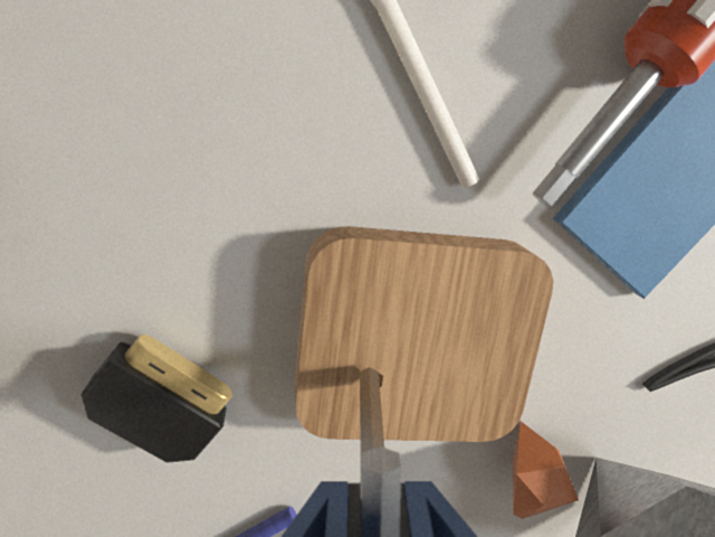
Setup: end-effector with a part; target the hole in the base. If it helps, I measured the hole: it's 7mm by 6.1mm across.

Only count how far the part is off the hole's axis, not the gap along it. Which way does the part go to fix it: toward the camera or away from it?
Away from the camera, 3.0 mm.
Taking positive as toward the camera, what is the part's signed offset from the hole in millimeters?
+3.0 mm
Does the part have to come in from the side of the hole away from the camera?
No
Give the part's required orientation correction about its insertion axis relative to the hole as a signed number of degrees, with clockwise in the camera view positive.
7°
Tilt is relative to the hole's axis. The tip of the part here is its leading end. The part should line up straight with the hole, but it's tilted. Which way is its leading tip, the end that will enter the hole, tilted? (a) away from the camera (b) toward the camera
a
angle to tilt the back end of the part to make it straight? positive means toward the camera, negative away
-4°
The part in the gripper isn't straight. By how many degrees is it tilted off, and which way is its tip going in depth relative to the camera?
4°, tip away from the camera
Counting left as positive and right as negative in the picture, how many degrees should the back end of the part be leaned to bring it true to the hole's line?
-7°
